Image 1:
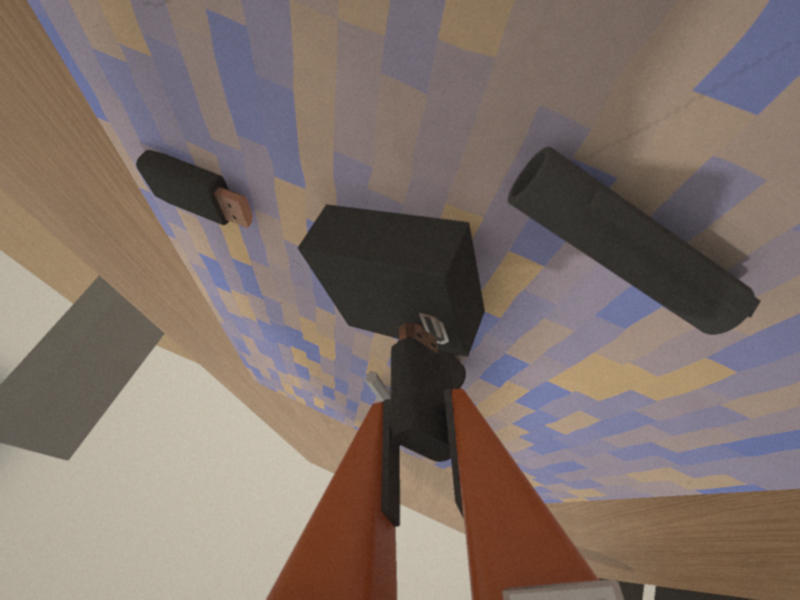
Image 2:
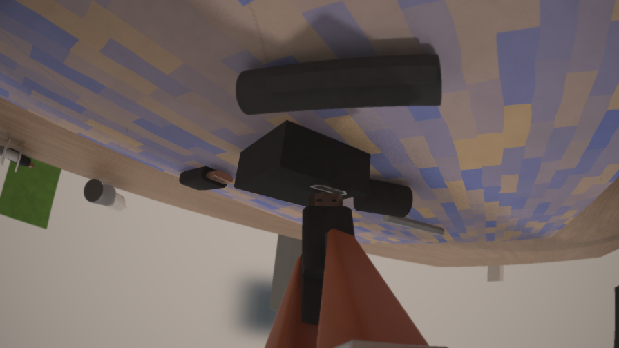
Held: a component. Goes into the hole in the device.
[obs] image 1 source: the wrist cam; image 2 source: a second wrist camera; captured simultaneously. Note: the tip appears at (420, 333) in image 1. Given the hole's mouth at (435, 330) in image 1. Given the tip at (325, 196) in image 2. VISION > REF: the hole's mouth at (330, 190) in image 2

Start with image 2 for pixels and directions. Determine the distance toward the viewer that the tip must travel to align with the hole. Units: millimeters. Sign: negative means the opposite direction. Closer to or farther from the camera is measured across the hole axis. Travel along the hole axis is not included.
4.3
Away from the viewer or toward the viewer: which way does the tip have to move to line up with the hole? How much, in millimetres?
toward, 4.3 mm
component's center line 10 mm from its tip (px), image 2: (327, 214)
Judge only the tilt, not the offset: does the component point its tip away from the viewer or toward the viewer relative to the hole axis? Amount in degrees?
away, 28 degrees
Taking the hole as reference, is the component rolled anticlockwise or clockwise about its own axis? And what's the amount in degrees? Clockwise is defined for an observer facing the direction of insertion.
anticlockwise, 33 degrees
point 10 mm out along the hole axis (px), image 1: (423, 358)
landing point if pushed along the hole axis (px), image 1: (422, 328)
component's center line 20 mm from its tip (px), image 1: (423, 387)
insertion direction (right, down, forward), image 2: [0.11, -0.94, 0.32]
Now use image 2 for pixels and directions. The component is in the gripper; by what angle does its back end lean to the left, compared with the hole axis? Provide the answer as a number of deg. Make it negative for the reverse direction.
-7
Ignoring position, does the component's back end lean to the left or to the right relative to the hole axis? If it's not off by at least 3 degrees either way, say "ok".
right
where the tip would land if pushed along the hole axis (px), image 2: (326, 192)
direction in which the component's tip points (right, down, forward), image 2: [-0.01, -0.69, 0.72]
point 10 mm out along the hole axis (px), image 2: (328, 213)
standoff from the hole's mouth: 1.8 mm
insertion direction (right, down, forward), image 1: [0.39, -0.80, 0.45]
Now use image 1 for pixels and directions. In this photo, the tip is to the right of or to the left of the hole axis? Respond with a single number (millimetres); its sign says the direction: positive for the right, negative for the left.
-3.7
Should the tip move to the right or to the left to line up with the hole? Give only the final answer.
right
